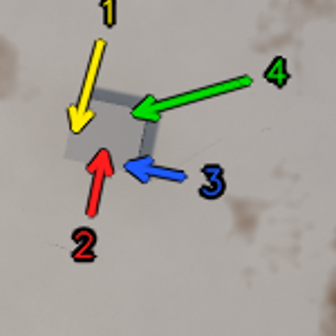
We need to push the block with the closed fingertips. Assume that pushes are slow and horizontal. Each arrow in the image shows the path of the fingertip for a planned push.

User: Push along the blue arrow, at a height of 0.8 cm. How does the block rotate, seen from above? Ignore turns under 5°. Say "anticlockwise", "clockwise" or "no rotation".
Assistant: clockwise
